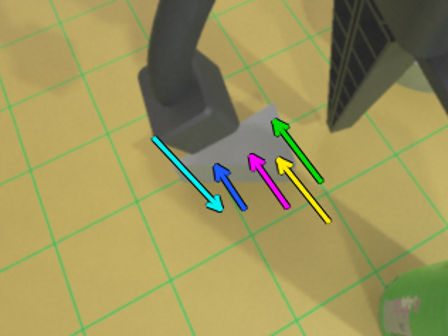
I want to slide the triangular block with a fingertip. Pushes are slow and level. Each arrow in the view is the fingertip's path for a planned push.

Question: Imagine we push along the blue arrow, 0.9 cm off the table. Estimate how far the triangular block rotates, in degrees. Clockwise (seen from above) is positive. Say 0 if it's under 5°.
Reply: 33
